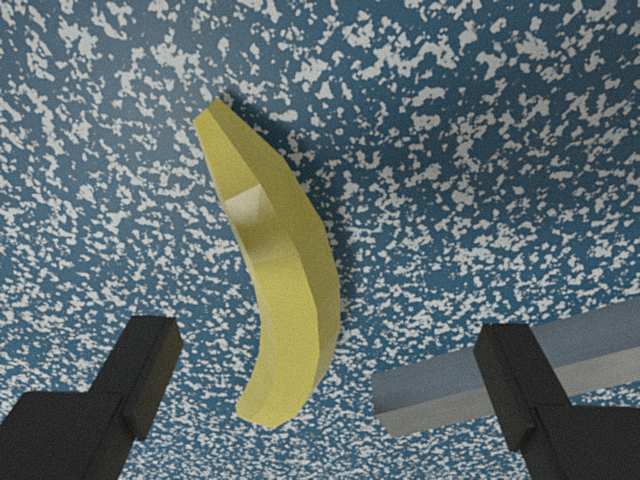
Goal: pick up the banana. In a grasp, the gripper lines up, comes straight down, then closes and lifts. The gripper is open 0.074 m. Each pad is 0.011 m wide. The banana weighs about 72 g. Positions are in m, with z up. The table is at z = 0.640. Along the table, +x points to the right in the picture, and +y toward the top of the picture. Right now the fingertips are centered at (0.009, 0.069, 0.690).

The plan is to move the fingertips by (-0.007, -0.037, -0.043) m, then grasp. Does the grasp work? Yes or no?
Yes
